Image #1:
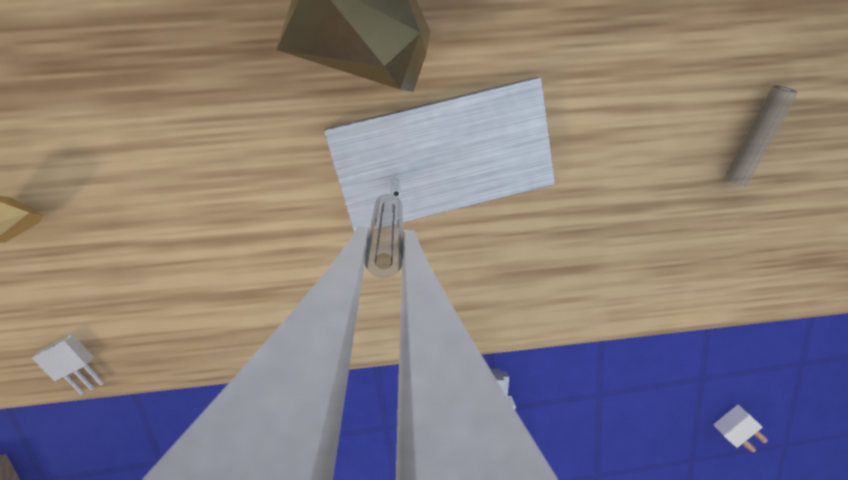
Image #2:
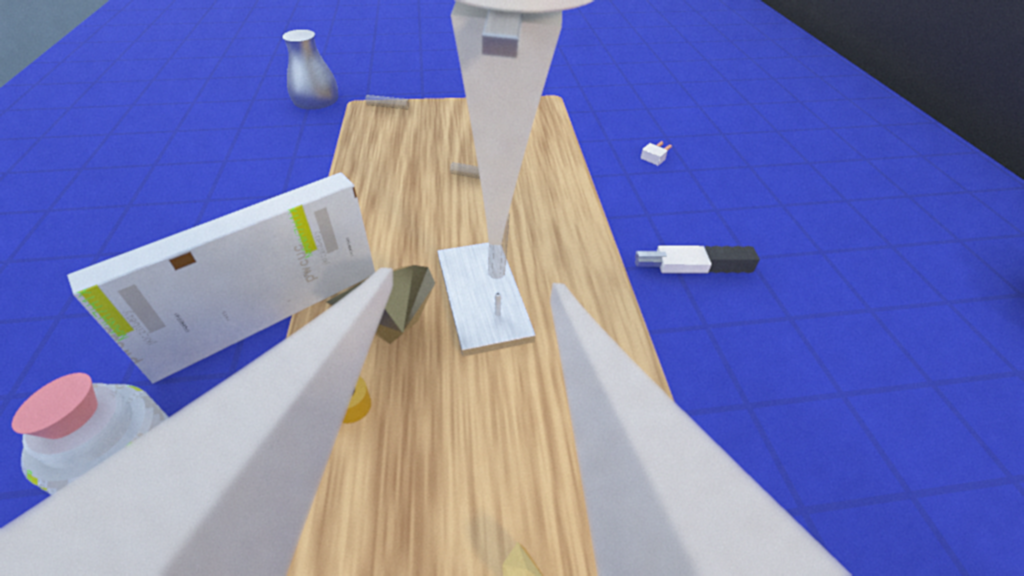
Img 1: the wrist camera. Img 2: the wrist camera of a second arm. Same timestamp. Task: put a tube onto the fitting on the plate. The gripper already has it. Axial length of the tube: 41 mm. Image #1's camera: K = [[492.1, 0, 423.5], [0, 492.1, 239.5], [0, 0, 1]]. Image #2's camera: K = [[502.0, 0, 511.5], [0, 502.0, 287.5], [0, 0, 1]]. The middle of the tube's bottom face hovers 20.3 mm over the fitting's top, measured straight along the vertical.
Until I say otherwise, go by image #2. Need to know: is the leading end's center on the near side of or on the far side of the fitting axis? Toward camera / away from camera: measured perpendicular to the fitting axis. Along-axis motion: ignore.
Near side
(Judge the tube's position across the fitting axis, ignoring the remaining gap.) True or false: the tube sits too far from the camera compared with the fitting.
False
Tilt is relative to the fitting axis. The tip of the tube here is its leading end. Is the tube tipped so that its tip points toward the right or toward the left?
Its tip points toward the left.
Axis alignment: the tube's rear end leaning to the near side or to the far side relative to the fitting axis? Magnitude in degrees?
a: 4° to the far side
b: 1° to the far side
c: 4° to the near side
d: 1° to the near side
c
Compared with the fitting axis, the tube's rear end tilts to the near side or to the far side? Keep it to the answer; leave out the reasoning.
Near side
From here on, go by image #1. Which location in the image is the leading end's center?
(388, 207)
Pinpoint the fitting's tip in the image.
(396, 193)
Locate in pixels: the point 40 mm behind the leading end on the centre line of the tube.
(383, 259)
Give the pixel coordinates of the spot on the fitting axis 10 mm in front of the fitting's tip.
(397, 201)
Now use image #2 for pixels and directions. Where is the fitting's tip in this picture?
(497, 293)
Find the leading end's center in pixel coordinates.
(496, 272)
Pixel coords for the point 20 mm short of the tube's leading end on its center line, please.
(497, 246)
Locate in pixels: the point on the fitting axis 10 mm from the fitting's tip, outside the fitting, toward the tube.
(498, 281)
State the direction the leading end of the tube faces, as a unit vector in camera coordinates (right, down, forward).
[-0.06, 0.64, 0.76]
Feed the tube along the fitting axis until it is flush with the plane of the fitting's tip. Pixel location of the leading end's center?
(496, 298)
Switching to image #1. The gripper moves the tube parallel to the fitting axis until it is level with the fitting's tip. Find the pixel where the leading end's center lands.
(386, 191)
